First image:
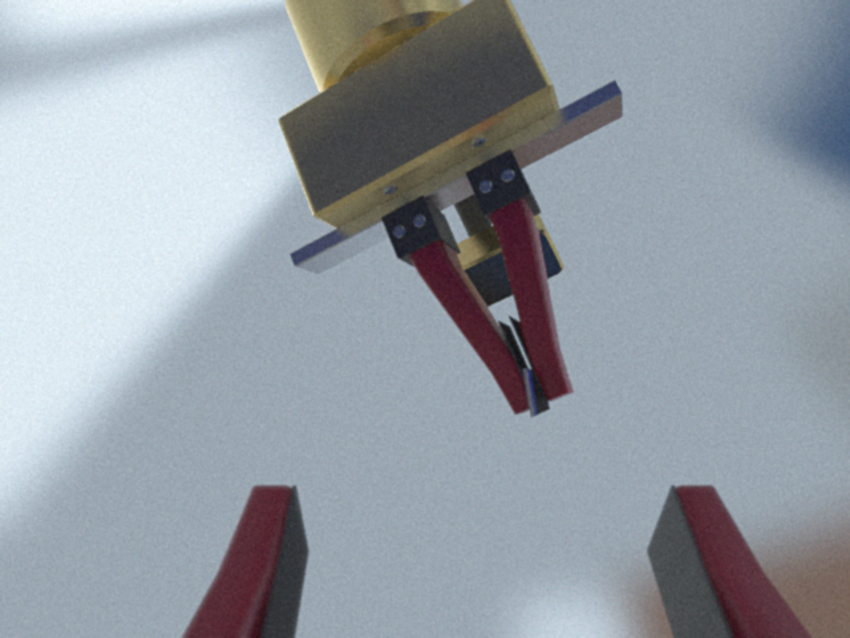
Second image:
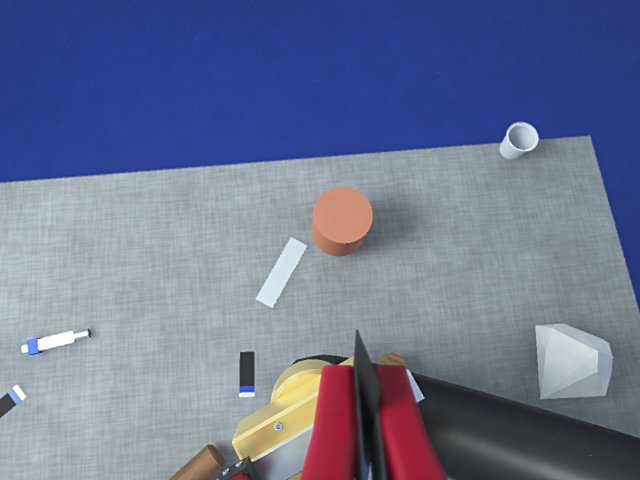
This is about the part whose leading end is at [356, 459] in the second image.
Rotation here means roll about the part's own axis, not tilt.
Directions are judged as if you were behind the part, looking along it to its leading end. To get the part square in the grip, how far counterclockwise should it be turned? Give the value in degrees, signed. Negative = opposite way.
-14.7
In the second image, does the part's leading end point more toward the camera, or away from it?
Away
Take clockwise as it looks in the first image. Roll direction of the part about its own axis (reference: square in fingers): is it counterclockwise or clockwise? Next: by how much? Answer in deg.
Clockwise, 14.7 degrees
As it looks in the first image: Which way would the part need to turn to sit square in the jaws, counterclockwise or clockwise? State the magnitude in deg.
Counterclockwise, 14.7 degrees
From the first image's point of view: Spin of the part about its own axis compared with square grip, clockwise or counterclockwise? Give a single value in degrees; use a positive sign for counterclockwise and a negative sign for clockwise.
-14.7
